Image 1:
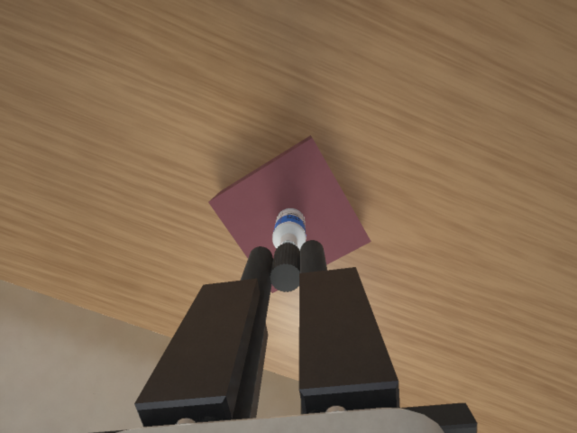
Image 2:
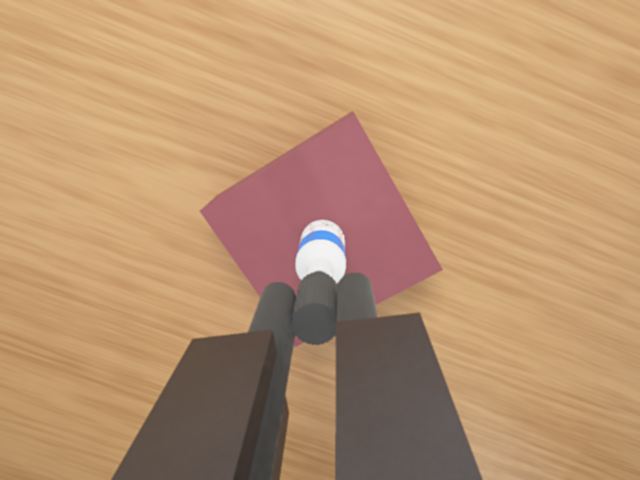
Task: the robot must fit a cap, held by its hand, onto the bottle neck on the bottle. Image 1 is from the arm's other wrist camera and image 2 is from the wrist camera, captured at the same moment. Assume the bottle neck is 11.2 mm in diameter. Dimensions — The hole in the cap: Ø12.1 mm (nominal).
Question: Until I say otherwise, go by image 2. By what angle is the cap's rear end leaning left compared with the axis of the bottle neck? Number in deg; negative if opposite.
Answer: 0
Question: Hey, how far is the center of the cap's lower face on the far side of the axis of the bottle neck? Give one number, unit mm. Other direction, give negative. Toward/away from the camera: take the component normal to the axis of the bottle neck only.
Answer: 0.0
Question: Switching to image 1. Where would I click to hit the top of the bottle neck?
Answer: (288, 248)
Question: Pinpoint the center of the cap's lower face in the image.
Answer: (287, 255)
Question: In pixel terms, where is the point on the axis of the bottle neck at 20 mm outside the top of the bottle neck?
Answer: (287, 263)
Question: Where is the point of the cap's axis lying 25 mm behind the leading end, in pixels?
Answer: (286, 275)
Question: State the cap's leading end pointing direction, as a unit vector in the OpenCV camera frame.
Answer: [0.03, -0.31, 0.95]
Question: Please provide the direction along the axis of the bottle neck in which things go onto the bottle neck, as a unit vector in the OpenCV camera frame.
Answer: [0.03, -0.31, 0.95]
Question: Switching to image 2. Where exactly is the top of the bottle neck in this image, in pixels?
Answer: (319, 280)
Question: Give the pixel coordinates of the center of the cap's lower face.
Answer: (318, 290)
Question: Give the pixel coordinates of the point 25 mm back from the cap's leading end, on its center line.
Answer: (315, 320)
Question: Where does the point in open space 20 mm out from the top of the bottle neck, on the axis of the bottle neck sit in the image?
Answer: (317, 301)
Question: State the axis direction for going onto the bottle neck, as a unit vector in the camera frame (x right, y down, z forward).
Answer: [0.03, -0.31, 0.95]
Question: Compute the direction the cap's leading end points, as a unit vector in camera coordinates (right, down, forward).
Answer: [0.03, -0.31, 0.95]
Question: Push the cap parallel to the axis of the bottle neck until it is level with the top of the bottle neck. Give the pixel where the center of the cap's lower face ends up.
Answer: (319, 280)
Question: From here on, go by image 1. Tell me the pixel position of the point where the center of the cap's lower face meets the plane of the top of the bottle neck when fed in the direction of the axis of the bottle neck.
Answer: (288, 248)
